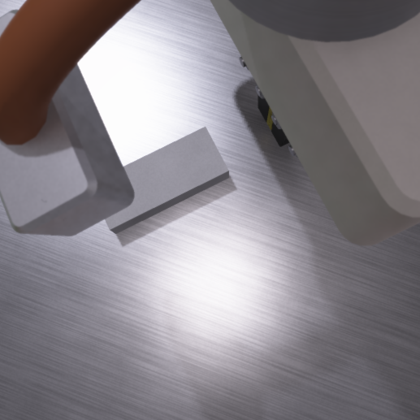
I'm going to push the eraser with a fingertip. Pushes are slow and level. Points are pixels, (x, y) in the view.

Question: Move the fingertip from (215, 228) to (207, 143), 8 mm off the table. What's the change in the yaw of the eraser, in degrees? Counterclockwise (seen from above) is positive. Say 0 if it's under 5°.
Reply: 43

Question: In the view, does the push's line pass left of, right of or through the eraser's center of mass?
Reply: Right of it

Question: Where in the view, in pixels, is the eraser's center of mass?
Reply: (160, 180)
